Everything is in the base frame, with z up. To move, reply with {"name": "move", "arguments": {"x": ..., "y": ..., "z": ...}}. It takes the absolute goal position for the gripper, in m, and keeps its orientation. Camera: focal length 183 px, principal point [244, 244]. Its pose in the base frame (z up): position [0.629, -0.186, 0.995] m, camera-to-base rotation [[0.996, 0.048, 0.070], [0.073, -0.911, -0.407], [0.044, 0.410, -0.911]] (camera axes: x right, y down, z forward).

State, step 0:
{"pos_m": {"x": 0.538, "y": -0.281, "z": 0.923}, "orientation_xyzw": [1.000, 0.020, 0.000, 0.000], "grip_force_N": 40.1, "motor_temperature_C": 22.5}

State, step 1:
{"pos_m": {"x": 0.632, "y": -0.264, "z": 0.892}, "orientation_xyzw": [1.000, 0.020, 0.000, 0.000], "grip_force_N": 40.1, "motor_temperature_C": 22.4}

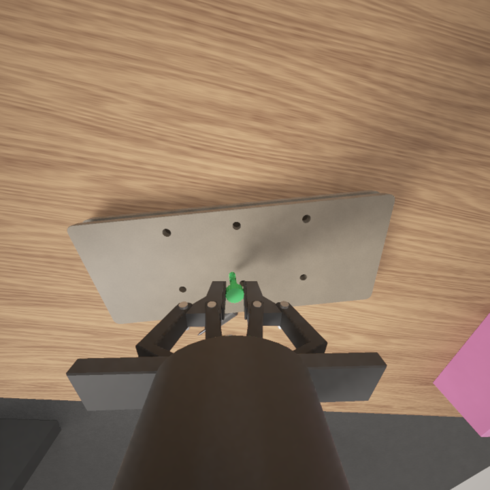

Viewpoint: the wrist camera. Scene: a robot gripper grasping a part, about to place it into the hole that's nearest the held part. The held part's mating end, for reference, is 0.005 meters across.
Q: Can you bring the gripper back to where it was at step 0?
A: {"name": "move", "arguments": {"x": 0.538, "y": -0.281, "z": 0.923}}

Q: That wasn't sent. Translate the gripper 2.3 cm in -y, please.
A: {"name": "move", "arguments": {"x": 0.632, "y": -0.287, "z": 0.892}}
